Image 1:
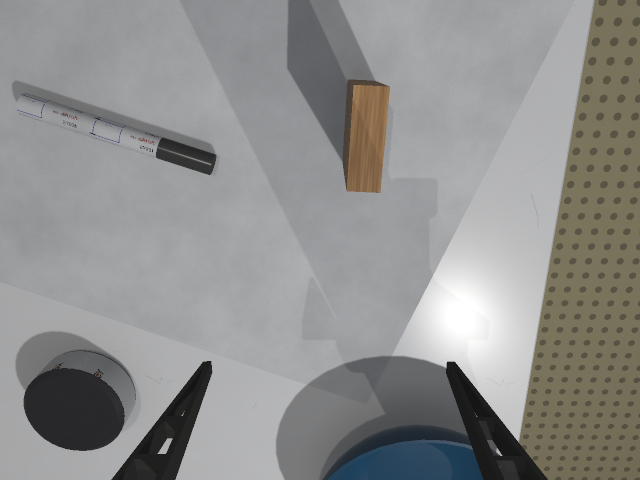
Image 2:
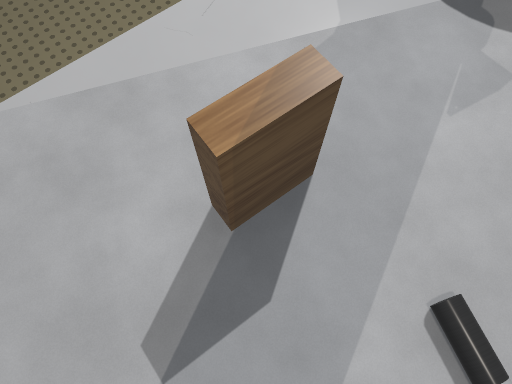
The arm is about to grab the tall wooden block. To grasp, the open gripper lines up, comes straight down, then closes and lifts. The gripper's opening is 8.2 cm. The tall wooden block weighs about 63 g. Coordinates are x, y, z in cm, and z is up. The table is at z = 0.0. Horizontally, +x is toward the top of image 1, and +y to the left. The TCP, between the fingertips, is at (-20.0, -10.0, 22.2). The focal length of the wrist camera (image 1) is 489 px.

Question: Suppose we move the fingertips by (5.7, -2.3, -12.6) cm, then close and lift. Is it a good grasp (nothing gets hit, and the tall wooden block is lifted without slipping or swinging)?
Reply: No.

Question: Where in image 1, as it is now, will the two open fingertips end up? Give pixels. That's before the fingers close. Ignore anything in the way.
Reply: (296, 146) and (445, 145)

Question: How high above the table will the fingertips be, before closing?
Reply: 9.6 cm

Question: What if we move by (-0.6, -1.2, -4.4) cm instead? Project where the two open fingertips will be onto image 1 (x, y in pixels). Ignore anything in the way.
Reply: (262, 319) and (449, 319)

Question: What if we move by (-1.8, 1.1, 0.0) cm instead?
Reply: (184, 407) and (410, 408)

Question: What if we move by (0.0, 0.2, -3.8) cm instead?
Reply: (226, 313) and (419, 313)

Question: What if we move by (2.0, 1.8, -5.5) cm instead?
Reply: (195, 256) and (380, 255)
